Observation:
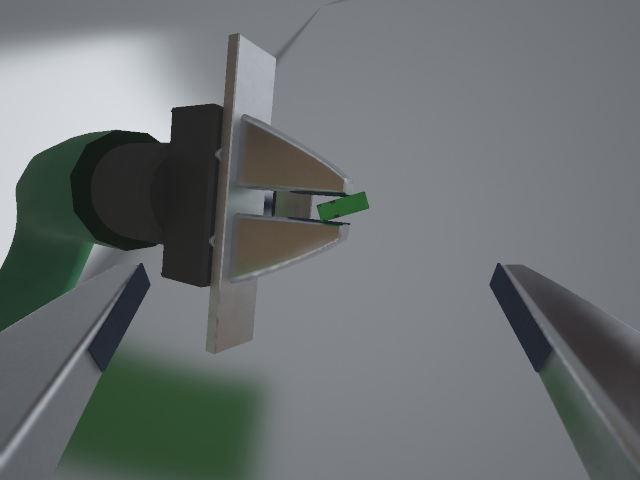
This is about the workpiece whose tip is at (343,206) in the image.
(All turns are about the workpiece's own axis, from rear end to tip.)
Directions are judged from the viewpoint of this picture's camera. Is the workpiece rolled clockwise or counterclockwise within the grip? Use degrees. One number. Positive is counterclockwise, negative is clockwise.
22
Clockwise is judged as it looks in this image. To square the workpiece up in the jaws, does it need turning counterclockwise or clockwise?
clockwise
